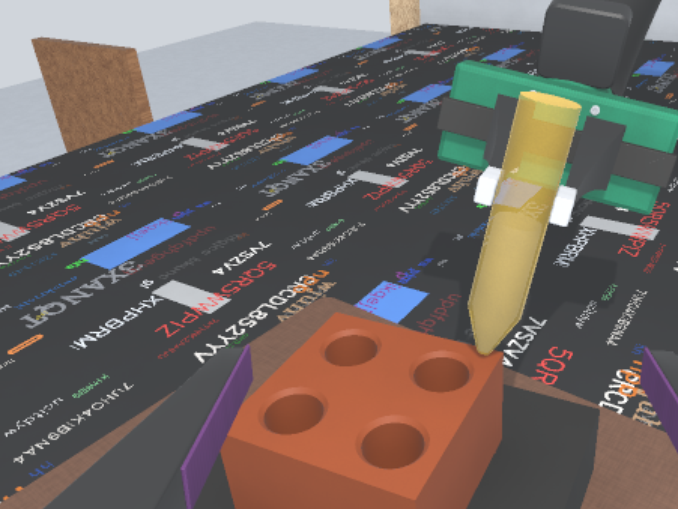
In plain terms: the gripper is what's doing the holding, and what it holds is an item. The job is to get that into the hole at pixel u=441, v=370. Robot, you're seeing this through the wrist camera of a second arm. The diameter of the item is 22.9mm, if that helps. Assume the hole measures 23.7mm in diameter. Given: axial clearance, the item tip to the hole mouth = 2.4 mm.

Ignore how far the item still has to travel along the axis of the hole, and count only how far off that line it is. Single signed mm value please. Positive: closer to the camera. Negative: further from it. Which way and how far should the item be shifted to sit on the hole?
9.9

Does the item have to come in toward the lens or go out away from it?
in

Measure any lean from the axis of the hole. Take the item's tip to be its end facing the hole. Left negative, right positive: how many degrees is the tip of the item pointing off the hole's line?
-13°

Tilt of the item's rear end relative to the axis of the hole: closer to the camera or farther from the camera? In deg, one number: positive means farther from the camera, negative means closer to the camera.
6

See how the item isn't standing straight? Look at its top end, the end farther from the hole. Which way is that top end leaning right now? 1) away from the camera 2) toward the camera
1
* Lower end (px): [483, 351]
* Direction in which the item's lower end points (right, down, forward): [-0.19, 0.89, 0.41]
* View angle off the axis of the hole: 51°
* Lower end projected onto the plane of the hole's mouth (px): [483, 355]
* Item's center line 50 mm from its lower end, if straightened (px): [483, 249]
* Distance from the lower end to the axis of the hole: 20.6 mm
